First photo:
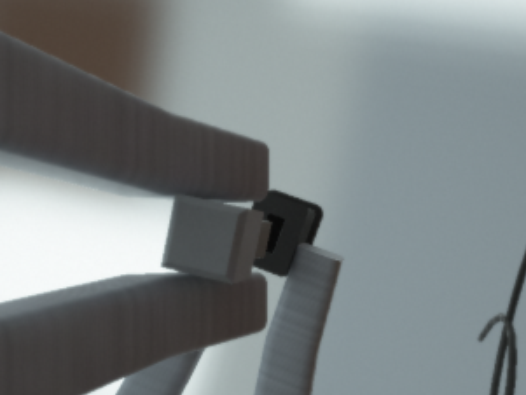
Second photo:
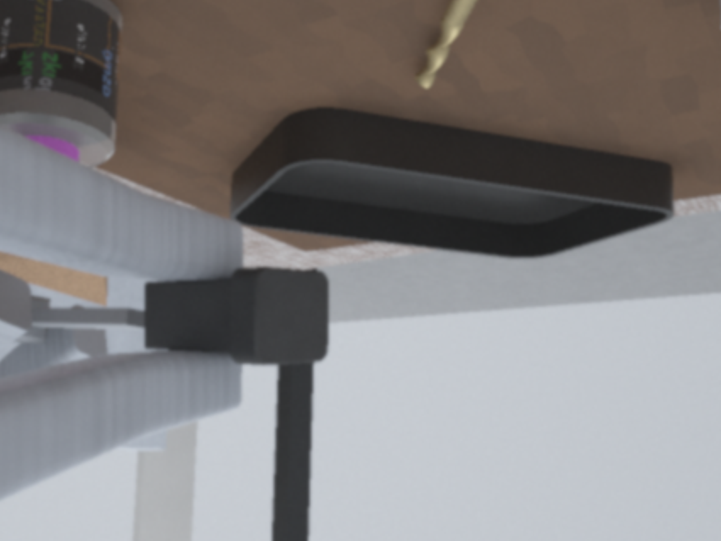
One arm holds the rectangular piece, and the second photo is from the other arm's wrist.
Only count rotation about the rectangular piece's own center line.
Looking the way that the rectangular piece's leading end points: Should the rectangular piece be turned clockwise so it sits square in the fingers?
no
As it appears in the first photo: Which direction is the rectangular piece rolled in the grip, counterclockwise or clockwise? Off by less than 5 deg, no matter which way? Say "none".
clockwise
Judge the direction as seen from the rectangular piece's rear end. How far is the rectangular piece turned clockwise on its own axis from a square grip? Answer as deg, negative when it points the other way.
+11.3
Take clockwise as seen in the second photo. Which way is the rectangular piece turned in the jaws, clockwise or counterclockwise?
counterclockwise
